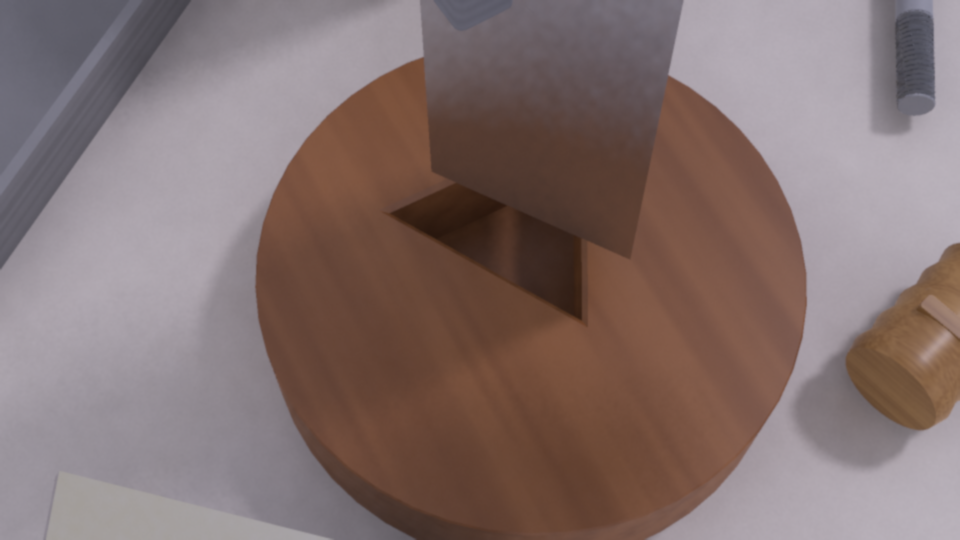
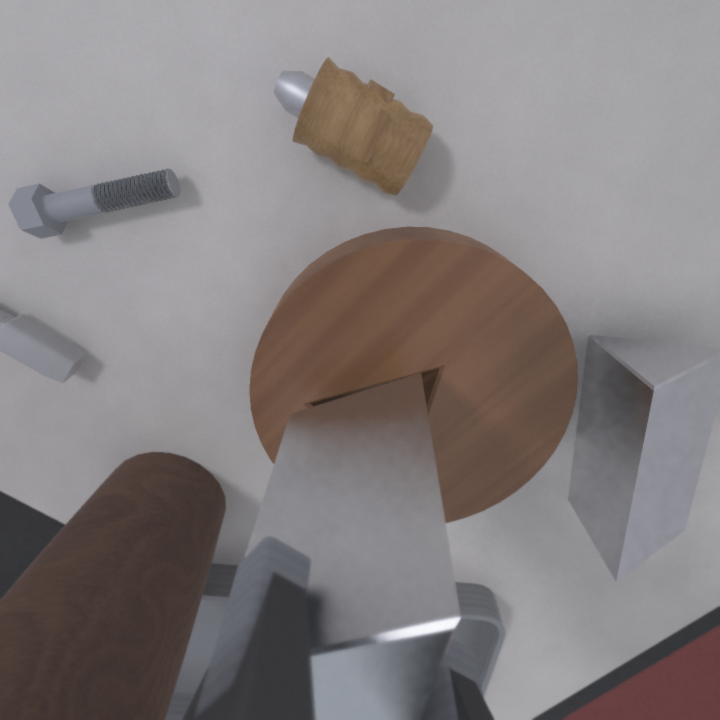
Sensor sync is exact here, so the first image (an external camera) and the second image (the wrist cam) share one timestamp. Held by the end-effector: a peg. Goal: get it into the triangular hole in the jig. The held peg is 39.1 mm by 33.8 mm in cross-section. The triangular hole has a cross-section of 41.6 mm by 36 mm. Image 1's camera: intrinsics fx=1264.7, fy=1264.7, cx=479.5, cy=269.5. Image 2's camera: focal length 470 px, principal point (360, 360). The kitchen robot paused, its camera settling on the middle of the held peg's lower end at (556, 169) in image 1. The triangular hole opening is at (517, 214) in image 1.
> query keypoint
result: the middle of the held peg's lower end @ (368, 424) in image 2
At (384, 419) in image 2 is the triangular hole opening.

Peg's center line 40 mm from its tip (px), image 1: (570, 24)
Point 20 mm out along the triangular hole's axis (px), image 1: (521, 159)
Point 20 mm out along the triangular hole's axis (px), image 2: (387, 458)
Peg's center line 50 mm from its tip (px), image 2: (361, 570)
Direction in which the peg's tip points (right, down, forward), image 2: [0.04, -0.44, 0.90]
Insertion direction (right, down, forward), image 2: [0.00, -0.42, 0.91]
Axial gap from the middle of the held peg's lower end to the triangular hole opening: 11.1 mm
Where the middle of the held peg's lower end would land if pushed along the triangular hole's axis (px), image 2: (367, 405)
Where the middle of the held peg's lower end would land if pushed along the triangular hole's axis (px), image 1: (553, 199)
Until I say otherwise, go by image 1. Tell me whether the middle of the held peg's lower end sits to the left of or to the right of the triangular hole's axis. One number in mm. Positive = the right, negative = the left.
6.3
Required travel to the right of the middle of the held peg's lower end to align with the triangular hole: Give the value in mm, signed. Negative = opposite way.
-6.3
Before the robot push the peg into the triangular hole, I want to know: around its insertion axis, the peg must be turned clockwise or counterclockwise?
Clockwise
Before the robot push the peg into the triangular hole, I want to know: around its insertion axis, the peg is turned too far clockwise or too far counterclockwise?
Too far counterclockwise
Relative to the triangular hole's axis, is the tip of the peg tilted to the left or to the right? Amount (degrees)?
Right, 1°
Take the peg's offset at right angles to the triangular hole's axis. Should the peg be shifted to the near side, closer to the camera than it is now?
Yes
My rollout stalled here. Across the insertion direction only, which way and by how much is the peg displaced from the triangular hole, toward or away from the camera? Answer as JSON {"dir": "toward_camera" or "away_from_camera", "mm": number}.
{"dir": "away_from_camera", "mm": 4.0}
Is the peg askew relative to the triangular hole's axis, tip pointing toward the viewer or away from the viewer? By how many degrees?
Toward, 3°
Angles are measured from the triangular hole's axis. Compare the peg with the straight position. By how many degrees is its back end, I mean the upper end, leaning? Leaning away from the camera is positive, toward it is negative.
+3°
